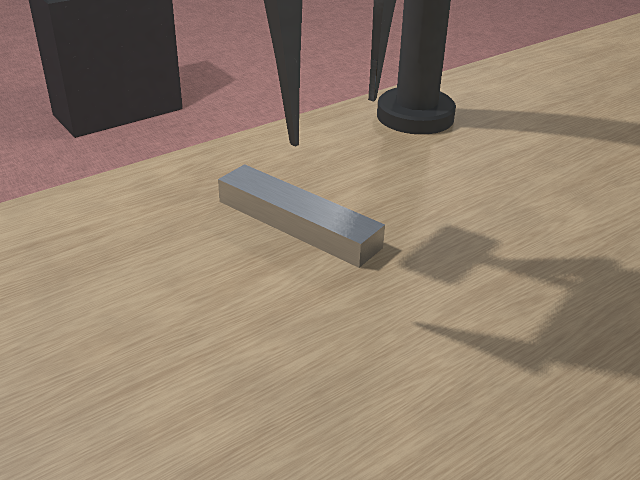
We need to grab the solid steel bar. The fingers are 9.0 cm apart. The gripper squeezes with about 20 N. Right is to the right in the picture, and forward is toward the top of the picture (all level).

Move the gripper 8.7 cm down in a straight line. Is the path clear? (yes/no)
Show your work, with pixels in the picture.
Path of the gripper's tip: [335, 121] to [331, 221]
Height above the table: 13.9 cm to 5.2 cm
Nothing is in the way.
Answer: yes
